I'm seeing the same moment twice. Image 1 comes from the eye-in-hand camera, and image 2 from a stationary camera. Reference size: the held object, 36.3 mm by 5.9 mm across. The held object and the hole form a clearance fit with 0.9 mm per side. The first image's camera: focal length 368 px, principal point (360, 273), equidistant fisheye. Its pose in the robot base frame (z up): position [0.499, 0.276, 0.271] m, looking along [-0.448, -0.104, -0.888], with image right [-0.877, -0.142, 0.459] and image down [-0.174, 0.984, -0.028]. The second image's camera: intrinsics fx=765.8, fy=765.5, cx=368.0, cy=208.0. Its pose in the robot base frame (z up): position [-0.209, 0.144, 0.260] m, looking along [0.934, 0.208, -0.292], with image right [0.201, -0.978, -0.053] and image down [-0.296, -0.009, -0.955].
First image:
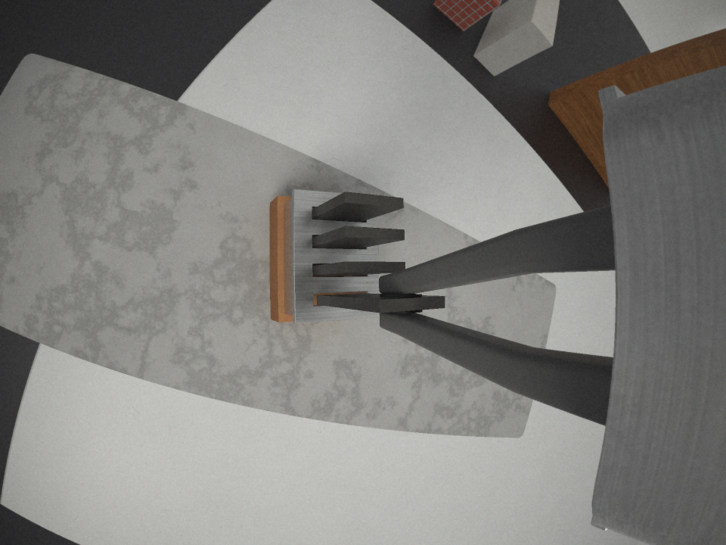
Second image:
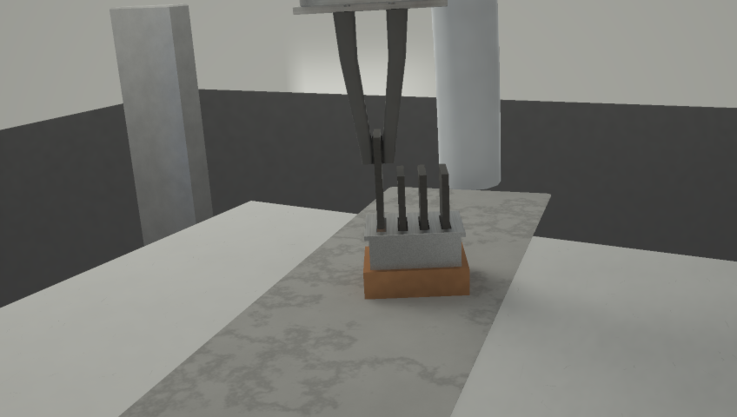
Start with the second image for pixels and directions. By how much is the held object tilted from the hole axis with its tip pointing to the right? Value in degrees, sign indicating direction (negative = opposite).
0
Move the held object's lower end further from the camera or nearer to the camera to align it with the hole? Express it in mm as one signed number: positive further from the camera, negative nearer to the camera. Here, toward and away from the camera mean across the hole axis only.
0.3
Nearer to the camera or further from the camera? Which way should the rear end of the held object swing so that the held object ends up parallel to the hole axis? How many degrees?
0 degrees
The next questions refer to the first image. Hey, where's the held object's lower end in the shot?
(343, 298)
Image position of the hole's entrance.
(341, 298)
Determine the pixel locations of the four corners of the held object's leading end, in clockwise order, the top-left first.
(316, 295), (368, 293), (368, 302), (316, 304)
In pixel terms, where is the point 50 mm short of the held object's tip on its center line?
(383, 301)
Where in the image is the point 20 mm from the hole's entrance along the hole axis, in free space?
(355, 299)
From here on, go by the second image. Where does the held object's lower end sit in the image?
(381, 222)
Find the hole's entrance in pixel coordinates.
(381, 224)
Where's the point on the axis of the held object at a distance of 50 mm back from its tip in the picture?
(378, 165)
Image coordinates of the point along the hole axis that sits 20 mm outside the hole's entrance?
(380, 202)
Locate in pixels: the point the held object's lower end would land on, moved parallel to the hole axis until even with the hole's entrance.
(381, 224)
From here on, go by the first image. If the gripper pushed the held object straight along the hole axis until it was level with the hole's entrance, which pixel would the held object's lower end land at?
(341, 298)
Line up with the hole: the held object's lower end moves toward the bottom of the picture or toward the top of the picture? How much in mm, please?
Up, 0.2 mm
